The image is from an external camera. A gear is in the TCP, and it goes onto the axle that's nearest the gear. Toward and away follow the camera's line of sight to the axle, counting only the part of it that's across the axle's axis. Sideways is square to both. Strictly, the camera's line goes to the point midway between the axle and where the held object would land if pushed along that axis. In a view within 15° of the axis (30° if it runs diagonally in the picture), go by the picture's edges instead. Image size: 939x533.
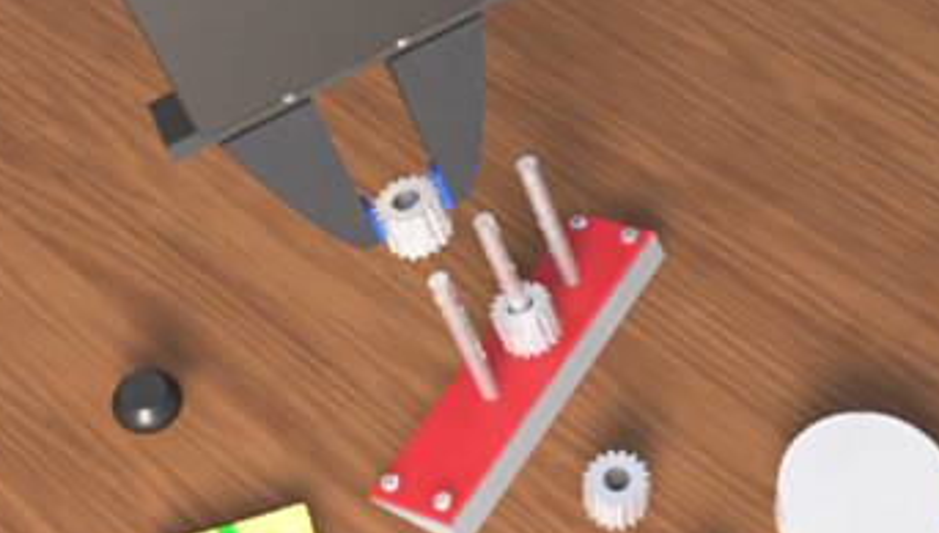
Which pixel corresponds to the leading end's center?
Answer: (421, 234)
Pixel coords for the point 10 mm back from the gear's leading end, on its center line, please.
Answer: (410, 211)
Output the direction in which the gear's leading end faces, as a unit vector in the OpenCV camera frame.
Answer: [0.27, 0.65, 0.71]
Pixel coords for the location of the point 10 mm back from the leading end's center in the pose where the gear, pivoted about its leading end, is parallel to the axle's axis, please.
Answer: (410, 211)
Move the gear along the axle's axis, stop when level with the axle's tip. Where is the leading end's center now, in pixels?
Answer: (441, 276)
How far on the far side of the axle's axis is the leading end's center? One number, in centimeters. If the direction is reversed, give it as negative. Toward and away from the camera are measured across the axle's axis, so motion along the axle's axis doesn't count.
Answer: 0.09
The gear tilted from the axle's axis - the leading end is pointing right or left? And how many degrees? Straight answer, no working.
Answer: 0 deg
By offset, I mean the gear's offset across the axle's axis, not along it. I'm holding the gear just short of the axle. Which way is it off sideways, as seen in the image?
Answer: Right.
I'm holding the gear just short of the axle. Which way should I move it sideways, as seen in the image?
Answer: Left.
